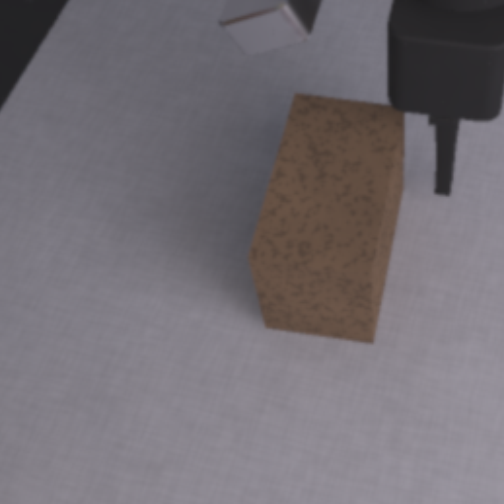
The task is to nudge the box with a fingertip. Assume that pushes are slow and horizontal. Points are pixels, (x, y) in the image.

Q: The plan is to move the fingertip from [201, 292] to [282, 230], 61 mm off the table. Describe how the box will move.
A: It slides, and turns counterclockwise by about 10° (seen from above).
